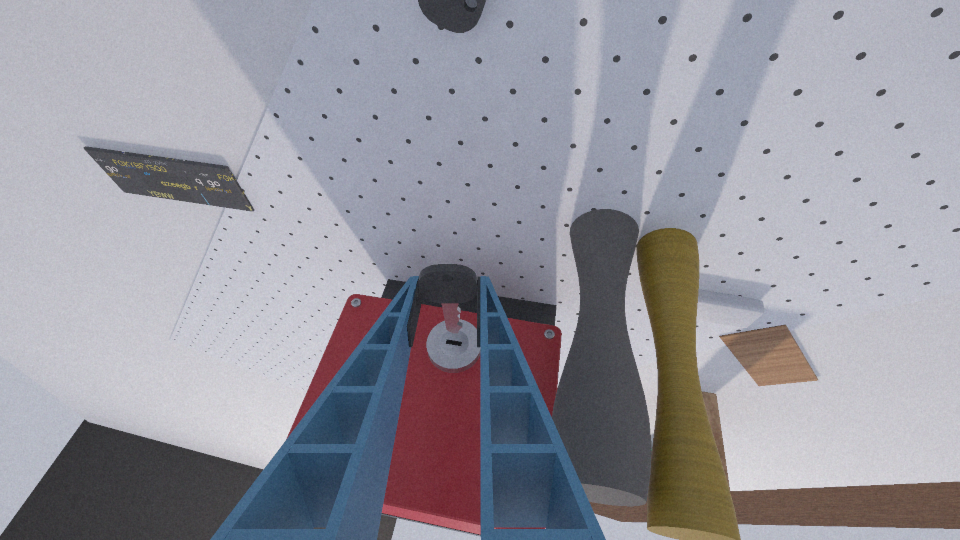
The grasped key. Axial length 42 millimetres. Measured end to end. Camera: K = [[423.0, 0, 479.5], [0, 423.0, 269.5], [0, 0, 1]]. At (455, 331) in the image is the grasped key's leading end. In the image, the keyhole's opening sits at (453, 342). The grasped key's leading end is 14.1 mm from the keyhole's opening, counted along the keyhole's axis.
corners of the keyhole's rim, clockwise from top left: (446, 339), (462, 341), (461, 346), (445, 343)
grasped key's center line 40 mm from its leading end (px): (446, 271)
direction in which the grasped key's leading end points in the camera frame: [0.03, 0.59, 0.80]
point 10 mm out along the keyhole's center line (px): (452, 331)
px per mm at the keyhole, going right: 2.4
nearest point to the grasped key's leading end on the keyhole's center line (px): (452, 326)
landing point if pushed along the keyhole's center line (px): (457, 347)
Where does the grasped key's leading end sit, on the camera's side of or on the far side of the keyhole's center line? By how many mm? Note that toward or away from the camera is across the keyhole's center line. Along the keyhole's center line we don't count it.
camera's side, 2.2 mm
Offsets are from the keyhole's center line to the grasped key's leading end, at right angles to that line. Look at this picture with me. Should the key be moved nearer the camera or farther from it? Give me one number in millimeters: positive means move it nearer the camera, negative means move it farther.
-2.2 mm
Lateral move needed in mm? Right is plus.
-1.2 mm
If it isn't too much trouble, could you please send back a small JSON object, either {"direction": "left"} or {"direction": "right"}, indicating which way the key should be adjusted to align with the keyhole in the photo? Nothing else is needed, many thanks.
{"direction": "left"}
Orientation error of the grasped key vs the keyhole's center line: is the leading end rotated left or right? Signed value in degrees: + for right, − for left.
1
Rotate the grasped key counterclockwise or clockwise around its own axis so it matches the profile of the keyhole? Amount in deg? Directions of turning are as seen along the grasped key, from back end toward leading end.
clockwise, 11 degrees
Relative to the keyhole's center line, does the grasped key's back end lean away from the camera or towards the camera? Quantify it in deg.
away, 1 degree
